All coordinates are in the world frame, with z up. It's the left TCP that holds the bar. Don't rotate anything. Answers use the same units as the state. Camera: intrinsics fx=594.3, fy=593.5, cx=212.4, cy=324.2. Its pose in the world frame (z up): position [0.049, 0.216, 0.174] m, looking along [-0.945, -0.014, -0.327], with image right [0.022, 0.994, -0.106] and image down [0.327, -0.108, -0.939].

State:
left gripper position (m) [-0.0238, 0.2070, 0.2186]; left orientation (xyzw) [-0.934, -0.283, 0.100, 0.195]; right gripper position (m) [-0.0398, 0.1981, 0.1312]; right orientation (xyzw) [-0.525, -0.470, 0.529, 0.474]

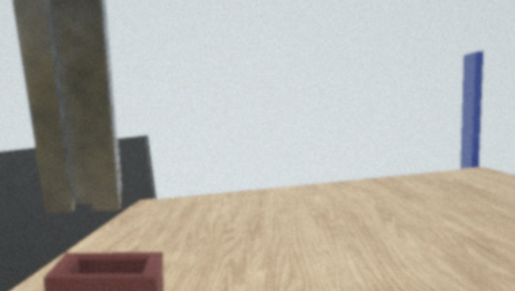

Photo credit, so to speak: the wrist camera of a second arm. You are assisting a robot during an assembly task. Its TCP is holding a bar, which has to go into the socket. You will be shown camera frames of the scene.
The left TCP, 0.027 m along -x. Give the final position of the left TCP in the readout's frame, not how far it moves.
[-0.0508, 0.2070, 0.2186]
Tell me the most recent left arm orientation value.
[-0.934, -0.283, 0.100, 0.195]
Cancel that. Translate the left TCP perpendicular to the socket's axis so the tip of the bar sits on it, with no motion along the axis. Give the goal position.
[-0.0220, 0.2099, 0.2183]
